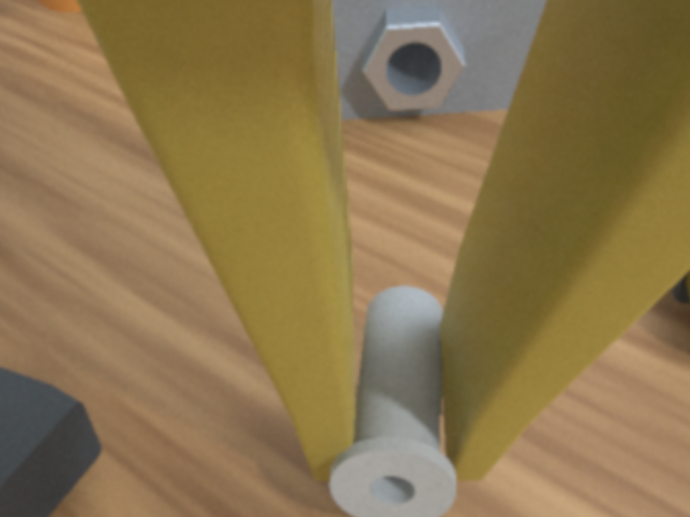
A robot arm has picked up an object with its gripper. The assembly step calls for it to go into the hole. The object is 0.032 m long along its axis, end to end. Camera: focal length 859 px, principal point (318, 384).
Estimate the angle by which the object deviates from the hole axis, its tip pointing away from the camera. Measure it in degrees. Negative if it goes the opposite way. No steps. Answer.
1
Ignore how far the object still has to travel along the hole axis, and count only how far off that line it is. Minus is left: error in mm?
-4 mm
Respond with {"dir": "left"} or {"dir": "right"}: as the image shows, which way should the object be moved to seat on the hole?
{"dir": "right"}
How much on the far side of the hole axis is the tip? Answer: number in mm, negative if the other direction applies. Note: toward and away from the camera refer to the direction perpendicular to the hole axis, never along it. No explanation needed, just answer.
-1
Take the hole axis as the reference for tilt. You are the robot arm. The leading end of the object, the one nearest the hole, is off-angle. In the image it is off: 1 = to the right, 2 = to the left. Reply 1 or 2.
1
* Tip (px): (404, 316)
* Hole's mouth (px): (413, 69)
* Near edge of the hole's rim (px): (412, 42)
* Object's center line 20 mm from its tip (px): (397, 418)
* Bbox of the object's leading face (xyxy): [366, 286, 443, 344]
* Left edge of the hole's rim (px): (385, 72)
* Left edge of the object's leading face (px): (366, 316)
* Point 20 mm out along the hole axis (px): (417, 117)
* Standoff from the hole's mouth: 79 mm
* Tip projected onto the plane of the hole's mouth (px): (394, 65)
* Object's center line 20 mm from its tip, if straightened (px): (408, 419)
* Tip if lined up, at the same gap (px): (431, 321)
